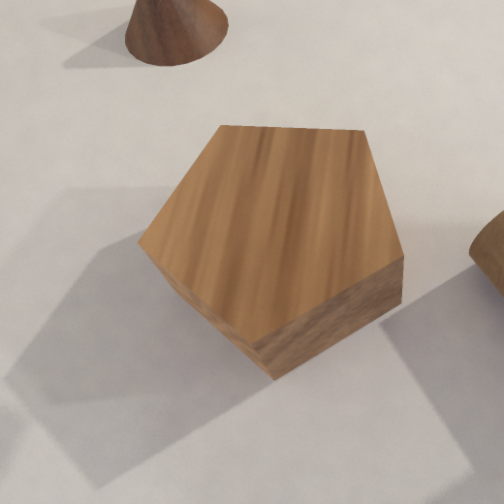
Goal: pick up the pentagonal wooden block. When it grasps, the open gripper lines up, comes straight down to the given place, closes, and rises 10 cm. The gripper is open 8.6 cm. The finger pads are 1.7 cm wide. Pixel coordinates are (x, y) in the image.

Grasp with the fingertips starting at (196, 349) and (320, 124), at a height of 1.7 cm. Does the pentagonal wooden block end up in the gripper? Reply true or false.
true
